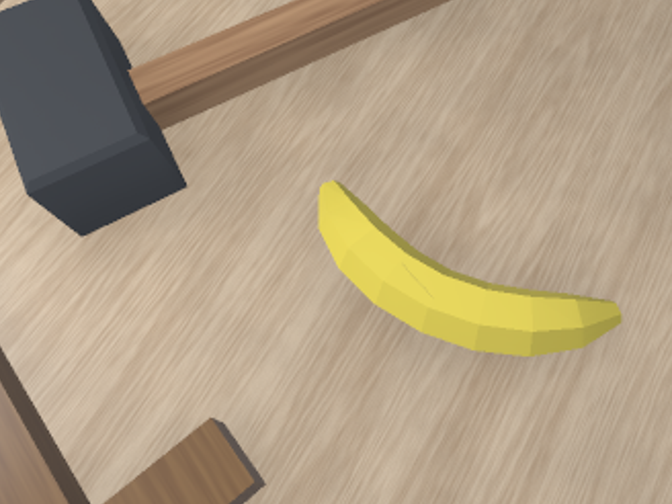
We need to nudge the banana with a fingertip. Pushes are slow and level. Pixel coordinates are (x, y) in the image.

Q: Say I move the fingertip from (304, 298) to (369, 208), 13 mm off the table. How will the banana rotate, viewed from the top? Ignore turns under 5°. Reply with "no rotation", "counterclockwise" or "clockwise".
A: clockwise
